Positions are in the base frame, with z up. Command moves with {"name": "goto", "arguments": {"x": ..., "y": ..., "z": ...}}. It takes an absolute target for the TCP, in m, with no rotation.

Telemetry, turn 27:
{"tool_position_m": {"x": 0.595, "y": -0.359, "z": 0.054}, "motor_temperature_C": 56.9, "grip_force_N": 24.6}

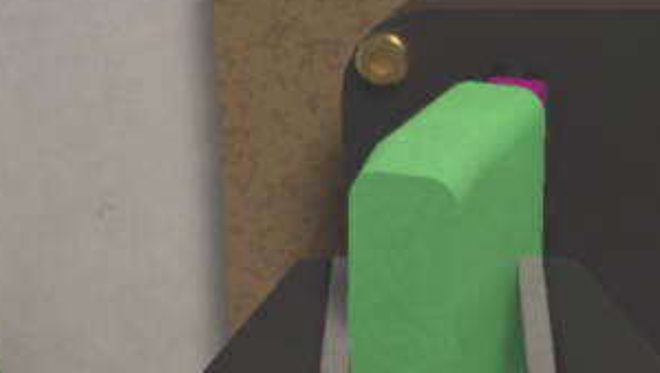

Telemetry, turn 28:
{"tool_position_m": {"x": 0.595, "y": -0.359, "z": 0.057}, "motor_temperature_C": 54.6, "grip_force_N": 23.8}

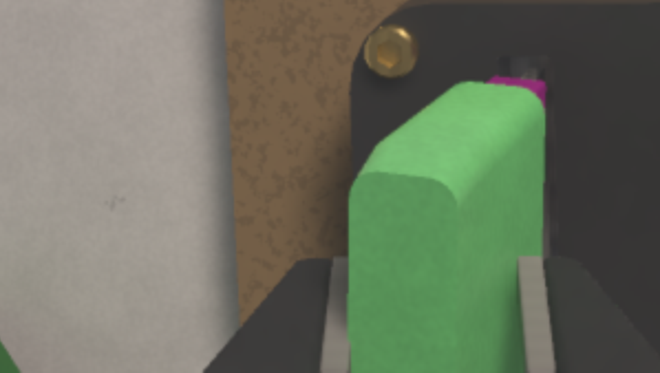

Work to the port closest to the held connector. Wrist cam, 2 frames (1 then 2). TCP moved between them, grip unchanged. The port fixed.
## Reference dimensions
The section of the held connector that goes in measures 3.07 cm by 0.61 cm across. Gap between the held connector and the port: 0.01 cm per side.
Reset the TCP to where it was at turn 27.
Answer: {"name": "goto", "arguments": {"x": 0.595, "y": -0.359, "z": 0.054}}
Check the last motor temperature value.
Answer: 54.6 C
